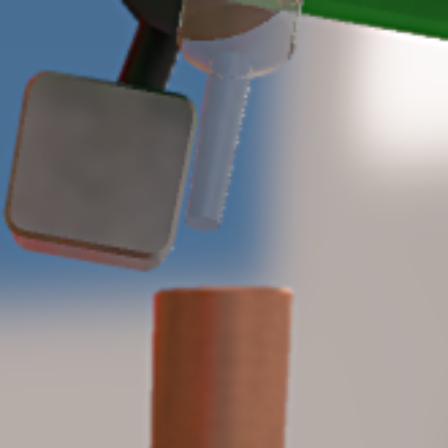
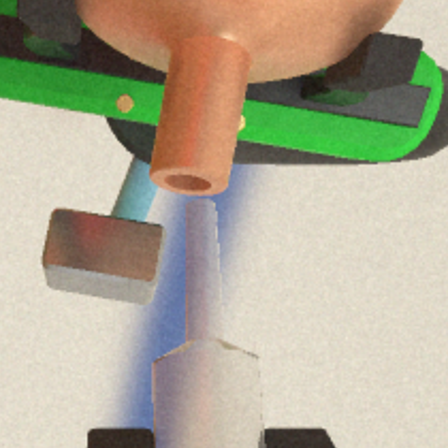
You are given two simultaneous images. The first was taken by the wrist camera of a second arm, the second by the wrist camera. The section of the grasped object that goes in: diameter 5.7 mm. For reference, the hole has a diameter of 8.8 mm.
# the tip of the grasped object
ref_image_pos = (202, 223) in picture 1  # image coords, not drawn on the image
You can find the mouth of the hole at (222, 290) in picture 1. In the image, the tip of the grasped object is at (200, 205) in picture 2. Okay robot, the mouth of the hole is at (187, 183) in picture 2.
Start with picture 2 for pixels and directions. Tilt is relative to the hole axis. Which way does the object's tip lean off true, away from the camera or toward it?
Away

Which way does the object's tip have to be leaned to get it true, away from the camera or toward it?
Toward
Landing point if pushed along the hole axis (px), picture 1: (199, 299)
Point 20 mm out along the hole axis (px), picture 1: (230, 91)
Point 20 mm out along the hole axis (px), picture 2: (167, 289)
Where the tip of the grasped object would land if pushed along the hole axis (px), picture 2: (212, 141)

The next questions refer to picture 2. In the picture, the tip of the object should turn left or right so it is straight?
right

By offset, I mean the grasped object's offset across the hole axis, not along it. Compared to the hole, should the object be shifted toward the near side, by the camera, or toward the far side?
Toward the far side, 20.4 mm.

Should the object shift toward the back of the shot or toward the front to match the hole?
Toward the back
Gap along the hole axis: 9.8 mm
